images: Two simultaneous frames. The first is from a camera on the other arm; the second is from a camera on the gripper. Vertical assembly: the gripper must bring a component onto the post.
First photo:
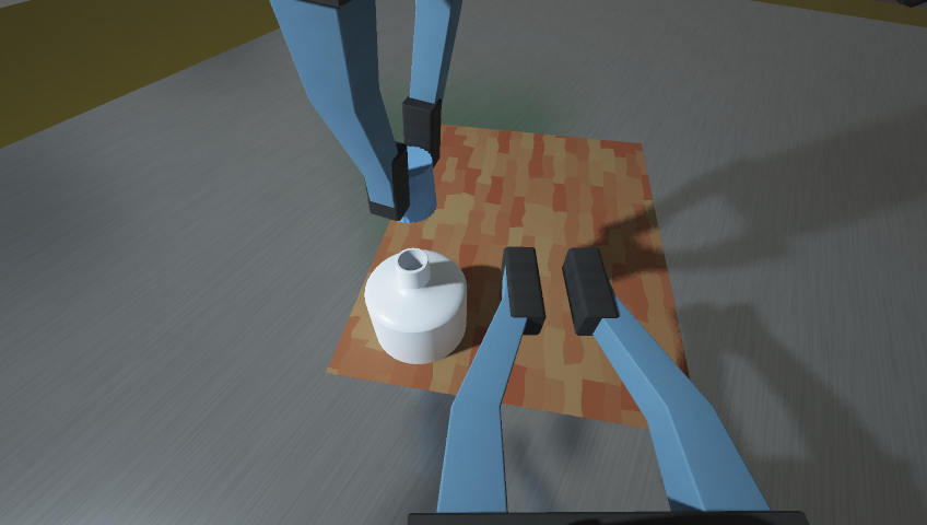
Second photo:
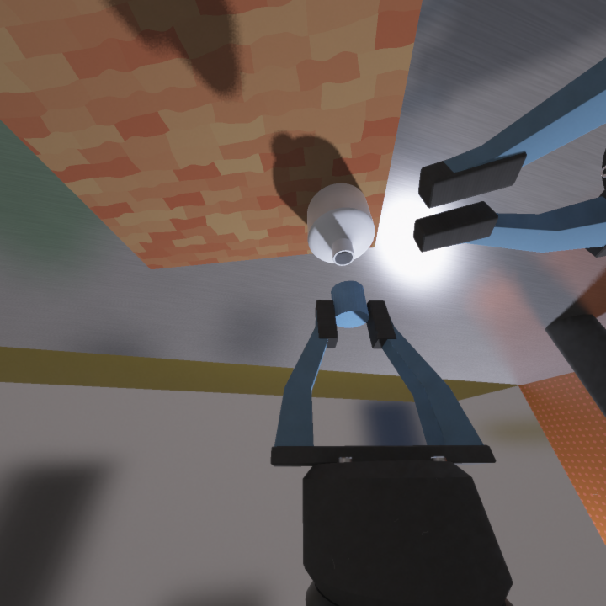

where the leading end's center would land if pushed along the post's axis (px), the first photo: [418, 258]
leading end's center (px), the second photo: [346, 290]
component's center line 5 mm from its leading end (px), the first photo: [410, 197]
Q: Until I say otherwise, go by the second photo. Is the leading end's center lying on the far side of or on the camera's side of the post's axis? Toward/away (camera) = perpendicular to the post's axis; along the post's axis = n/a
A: camera's side
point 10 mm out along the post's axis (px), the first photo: [409, 246]
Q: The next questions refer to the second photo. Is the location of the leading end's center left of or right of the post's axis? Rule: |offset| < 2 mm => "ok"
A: ok
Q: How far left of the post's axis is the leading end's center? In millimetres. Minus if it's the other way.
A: 1.3
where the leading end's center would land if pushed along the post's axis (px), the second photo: [341, 255]
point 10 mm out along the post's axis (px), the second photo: [345, 267]
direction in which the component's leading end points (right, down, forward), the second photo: [0.00, -0.85, 0.53]
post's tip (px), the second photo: [343, 258]
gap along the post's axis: 35.8 mm
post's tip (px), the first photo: [411, 259]
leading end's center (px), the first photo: [412, 205]
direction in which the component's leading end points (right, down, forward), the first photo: [0.03, 0.65, 0.76]
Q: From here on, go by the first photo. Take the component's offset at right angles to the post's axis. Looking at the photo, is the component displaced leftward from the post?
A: No
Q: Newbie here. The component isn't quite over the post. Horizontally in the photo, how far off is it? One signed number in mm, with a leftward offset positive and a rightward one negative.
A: -3.7 mm
